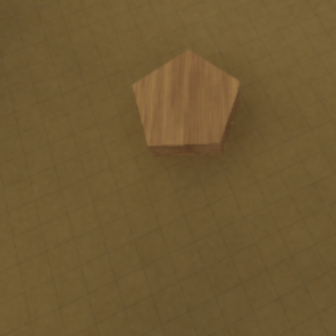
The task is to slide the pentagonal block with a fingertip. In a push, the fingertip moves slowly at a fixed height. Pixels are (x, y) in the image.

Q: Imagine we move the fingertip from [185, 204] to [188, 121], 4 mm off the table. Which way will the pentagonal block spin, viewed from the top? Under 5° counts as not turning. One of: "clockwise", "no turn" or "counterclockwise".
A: no turn
